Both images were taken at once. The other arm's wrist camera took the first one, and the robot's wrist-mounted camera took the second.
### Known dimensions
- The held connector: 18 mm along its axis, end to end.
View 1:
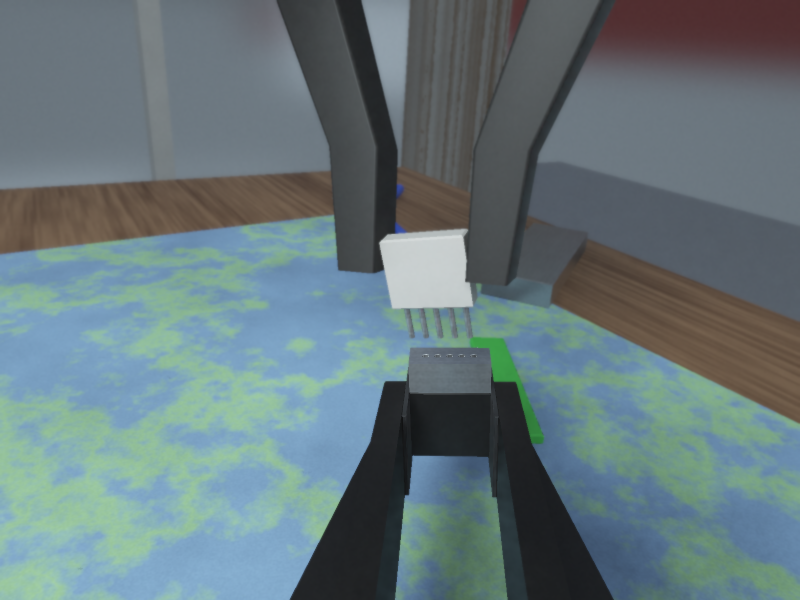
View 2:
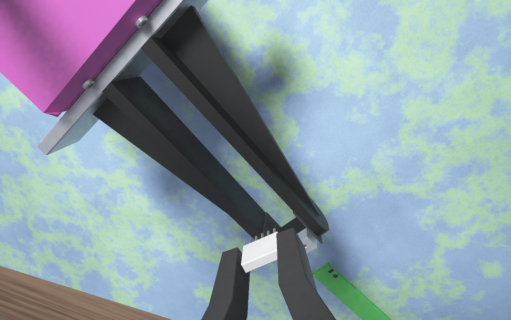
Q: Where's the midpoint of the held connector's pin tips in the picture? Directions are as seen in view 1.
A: (440, 337)

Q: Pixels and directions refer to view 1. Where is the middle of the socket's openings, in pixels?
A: (449, 355)

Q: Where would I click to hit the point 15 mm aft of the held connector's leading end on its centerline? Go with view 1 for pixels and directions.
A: (426, 253)

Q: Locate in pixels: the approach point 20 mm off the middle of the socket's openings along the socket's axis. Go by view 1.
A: (449, 267)

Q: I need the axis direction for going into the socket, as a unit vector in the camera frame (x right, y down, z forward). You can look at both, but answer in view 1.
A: [0.04, 0.91, 0.41]

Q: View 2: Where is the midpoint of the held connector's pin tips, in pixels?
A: (262, 234)

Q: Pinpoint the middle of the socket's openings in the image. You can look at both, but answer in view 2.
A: (296, 251)

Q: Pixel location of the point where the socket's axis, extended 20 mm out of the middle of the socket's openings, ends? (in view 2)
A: (296, 283)

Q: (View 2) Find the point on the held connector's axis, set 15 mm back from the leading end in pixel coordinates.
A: (262, 256)

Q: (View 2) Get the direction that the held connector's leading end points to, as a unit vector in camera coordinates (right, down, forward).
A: [0.02, -0.24, 0.97]

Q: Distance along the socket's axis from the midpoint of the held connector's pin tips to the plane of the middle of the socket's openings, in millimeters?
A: 16 mm

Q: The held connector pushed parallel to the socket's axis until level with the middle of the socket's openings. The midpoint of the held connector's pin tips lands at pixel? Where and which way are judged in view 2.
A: (266, 213)

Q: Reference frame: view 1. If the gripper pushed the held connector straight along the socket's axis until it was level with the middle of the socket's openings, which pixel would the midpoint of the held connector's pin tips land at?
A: (441, 417)

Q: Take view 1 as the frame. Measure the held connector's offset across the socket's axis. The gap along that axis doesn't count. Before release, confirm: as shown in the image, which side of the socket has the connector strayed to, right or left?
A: Left

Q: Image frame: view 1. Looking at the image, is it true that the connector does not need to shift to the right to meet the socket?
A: No

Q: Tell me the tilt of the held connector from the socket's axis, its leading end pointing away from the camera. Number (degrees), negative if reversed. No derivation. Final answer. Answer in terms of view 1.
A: -1

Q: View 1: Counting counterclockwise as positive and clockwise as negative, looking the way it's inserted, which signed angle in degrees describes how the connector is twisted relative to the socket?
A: -15°

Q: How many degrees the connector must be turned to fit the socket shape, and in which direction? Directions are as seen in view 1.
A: 15° counterclockwise

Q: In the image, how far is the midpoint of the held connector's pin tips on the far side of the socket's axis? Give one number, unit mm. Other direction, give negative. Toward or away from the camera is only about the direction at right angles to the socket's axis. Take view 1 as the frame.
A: -23

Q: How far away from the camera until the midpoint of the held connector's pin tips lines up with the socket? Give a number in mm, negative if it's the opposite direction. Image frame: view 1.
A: 23

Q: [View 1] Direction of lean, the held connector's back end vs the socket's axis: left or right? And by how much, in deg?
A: left, 8°
